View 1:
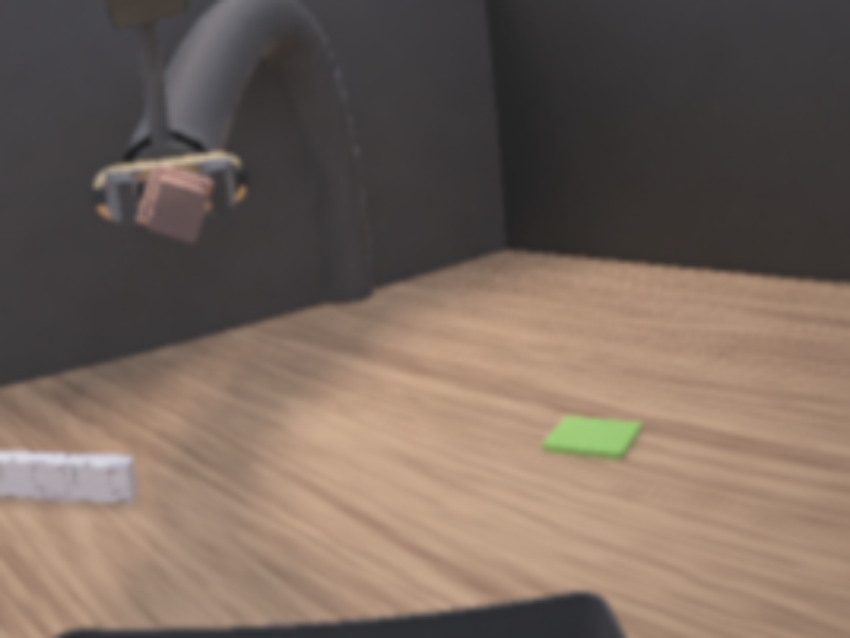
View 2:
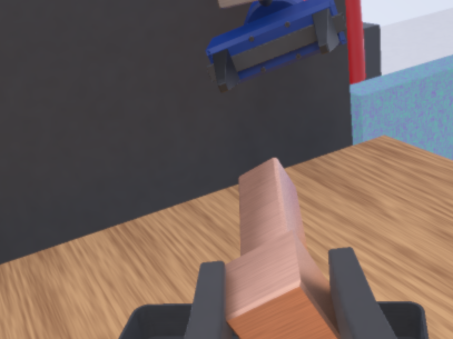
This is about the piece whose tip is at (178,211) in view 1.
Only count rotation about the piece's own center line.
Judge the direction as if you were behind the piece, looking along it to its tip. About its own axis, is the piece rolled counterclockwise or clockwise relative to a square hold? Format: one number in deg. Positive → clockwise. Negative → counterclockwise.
-24.9
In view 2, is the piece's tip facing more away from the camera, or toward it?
Away
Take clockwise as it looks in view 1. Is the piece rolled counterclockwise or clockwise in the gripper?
Clockwise
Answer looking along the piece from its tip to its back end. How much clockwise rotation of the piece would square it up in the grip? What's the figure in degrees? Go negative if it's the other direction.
-24.9
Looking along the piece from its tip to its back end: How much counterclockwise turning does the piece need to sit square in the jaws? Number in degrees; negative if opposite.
+24.9
